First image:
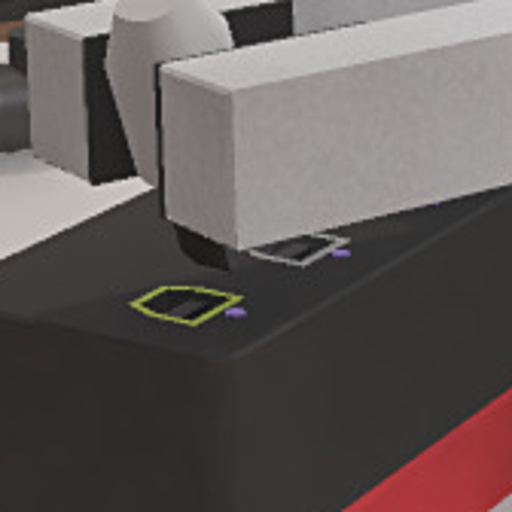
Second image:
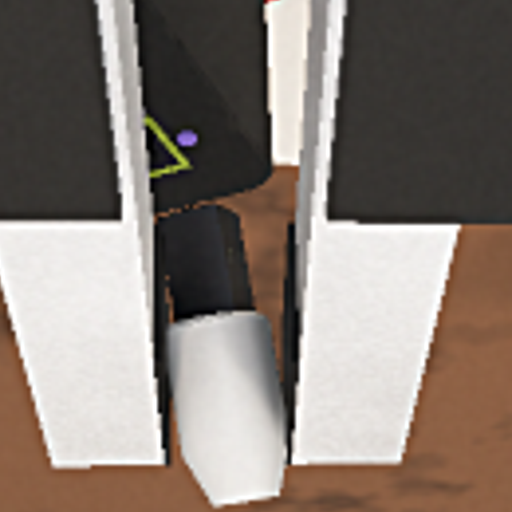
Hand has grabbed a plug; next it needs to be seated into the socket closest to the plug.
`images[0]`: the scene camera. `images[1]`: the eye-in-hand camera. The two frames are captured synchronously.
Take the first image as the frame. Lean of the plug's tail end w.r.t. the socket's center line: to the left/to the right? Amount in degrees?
13 deg left
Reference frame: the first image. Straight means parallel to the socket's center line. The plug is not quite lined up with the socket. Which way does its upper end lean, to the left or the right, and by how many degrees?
To the left, 13°
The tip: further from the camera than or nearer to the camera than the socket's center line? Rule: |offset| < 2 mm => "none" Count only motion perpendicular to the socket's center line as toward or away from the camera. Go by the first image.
Nearer
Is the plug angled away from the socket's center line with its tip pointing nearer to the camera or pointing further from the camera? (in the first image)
Further
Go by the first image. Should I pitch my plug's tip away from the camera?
No.
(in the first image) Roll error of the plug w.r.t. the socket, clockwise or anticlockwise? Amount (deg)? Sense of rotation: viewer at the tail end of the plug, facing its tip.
4 deg clockwise
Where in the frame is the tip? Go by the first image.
(224, 243)
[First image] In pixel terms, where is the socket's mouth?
(182, 303)
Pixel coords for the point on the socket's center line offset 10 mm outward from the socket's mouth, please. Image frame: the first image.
(182, 215)
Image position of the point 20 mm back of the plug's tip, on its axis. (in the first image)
(180, 92)
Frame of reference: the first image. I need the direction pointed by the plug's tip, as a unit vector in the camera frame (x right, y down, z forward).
[0.25, 0.83, 0.49]
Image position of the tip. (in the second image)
(195, 213)
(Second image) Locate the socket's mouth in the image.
(132, 152)
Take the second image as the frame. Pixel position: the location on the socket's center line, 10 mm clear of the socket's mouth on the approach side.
(133, 229)
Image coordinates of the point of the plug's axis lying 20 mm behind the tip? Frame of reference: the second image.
(227, 394)
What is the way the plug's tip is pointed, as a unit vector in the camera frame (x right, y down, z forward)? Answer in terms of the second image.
[-0.17, -0.98, -0.03]
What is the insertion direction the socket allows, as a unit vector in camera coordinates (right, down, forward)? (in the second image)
[-0.06, -0.94, 0.35]
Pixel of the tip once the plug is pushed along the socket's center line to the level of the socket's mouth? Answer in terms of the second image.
(194, 147)
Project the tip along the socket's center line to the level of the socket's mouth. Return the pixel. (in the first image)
(224, 320)
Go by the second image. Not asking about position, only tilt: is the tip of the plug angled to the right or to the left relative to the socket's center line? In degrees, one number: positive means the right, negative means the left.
-9
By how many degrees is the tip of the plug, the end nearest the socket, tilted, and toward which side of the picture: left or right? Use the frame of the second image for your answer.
9° to the left
